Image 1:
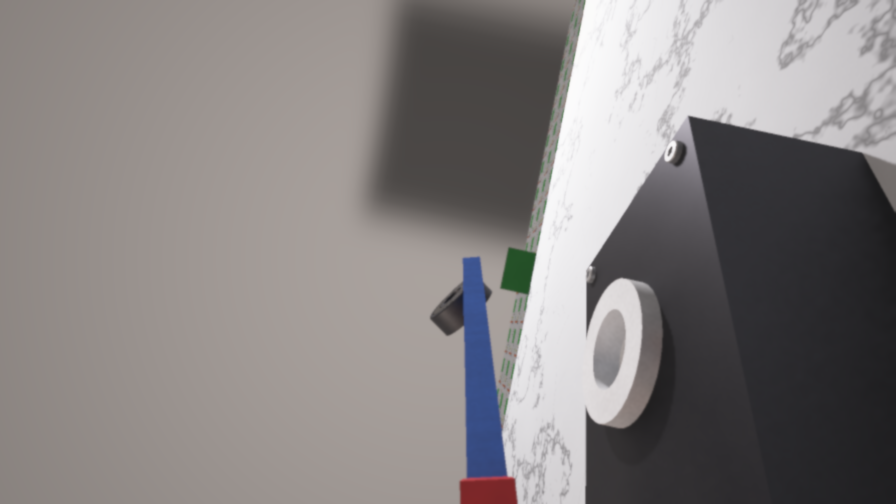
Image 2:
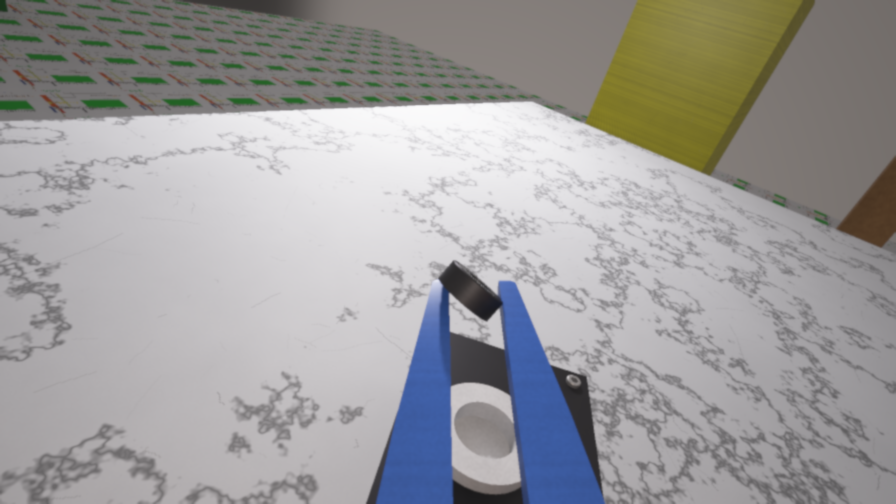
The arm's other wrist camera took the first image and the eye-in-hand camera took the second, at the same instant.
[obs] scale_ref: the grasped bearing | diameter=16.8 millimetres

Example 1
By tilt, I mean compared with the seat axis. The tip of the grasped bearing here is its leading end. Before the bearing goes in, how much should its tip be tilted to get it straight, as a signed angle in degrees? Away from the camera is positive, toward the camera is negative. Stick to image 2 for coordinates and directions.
+29°
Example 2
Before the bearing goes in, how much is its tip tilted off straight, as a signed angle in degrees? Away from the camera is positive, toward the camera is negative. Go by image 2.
-29°
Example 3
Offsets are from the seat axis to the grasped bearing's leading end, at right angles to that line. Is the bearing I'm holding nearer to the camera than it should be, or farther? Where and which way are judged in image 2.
It's farther than it should be.
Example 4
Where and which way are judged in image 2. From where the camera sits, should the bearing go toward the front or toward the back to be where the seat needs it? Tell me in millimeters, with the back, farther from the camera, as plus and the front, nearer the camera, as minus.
-8 mm
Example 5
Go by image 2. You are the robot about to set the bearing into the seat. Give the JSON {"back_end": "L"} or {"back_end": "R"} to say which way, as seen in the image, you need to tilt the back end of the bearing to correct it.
{"back_end": "L"}
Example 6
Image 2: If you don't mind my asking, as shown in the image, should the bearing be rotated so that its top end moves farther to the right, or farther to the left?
Its top end should move 19° farther to the left.
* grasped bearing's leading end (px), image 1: [468, 312]
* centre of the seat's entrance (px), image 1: [608, 348]
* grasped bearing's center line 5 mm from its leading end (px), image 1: [455, 299]
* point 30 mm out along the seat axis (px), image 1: [473, 318]
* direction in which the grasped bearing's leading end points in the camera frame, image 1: [0.69, 0.72, 0.06]
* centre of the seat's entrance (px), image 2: [485, 428]
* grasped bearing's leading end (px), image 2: [462, 299]
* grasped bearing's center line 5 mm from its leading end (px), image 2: [475, 284]
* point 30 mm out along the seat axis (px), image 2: [524, 347]
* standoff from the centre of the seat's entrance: 30 mm
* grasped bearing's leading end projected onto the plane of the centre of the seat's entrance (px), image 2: [433, 379]
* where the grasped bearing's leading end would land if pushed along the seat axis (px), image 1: [581, 337]
